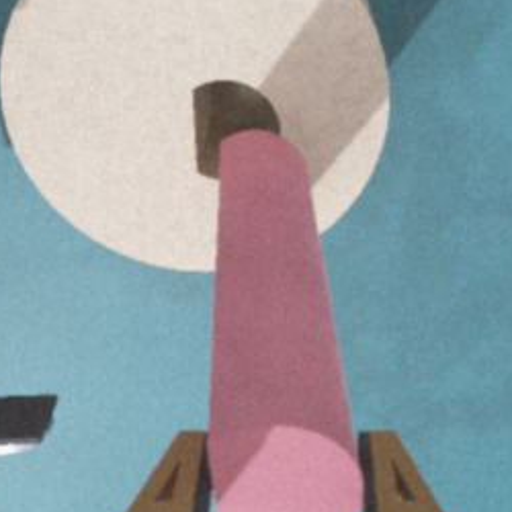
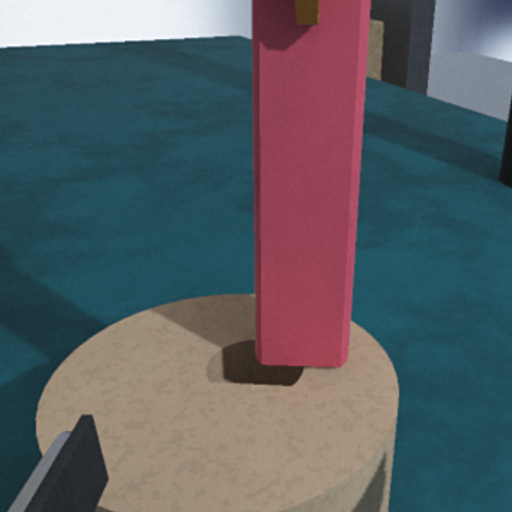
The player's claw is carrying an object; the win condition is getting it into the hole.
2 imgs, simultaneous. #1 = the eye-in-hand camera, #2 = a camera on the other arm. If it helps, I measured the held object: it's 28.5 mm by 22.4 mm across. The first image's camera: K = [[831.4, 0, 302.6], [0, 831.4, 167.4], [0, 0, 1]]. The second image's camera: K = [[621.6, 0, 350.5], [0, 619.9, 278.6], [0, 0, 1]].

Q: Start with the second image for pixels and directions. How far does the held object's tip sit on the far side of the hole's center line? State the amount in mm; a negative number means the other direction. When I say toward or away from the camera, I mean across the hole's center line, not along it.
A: 5.4

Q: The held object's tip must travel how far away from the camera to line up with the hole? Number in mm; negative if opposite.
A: -5.4

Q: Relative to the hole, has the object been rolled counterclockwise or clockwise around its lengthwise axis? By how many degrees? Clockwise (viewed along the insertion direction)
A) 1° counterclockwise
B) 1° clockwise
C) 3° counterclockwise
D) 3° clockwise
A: C

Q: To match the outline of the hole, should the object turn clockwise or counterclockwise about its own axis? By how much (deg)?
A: 3° clockwise

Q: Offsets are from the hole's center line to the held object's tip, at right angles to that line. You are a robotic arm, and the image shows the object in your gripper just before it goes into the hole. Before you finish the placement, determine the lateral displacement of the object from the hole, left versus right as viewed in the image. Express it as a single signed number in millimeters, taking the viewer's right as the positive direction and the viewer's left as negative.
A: +14.2 mm

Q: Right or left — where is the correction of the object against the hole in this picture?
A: Left

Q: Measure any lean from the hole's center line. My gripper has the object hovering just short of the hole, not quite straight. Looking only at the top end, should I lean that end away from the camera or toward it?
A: Toward the camera.
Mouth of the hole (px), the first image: (225, 131)
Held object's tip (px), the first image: (255, 179)
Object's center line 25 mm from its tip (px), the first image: (257, 226)
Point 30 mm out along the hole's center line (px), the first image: (215, 182)
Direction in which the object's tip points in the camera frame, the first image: [-0.07, -0.43, 0.90]
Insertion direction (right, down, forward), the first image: [0.00, -0.42, 0.91]
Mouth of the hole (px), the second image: (255, 366)
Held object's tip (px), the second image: (302, 351)
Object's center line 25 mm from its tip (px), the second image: (304, 278)
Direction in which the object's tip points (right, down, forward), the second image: [-0.05, 0.90, 0.42]
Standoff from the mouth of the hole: 1.1 mm
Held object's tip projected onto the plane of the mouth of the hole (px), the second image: (302, 354)
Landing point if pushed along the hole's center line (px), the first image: (255, 177)
